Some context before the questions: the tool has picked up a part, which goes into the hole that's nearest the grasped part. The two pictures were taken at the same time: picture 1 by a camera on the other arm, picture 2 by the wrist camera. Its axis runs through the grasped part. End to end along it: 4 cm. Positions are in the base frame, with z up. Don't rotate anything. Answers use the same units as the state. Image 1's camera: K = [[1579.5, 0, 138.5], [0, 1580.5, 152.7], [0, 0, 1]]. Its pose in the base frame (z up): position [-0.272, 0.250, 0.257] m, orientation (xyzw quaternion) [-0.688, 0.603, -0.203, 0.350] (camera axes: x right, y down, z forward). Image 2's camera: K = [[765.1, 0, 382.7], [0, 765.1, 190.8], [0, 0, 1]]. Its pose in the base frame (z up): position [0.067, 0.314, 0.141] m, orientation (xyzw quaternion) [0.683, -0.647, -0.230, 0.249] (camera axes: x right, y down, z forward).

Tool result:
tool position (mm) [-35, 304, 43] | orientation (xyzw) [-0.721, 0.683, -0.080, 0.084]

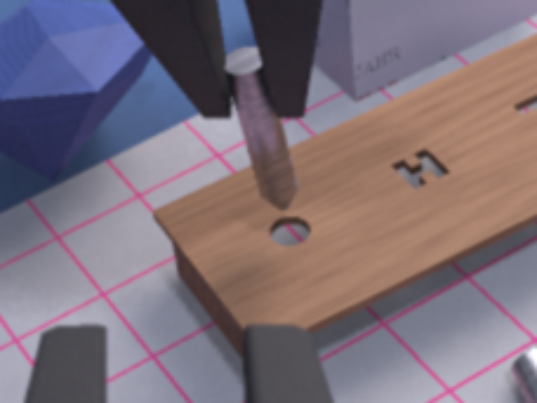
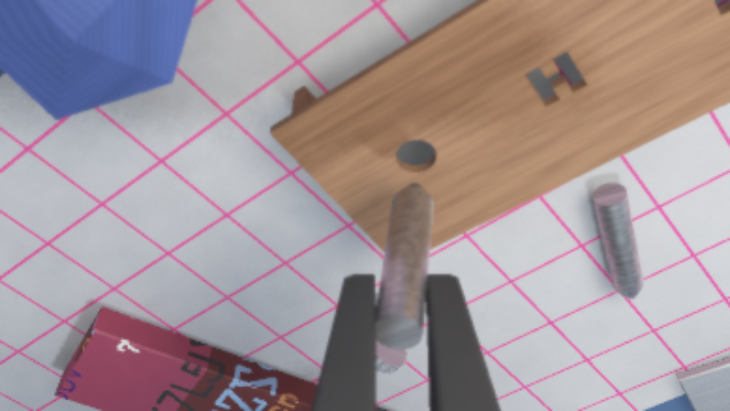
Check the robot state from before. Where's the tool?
[-35, 304, 43]
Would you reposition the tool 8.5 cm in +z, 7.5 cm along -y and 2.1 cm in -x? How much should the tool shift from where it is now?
[-21, -75, 85]
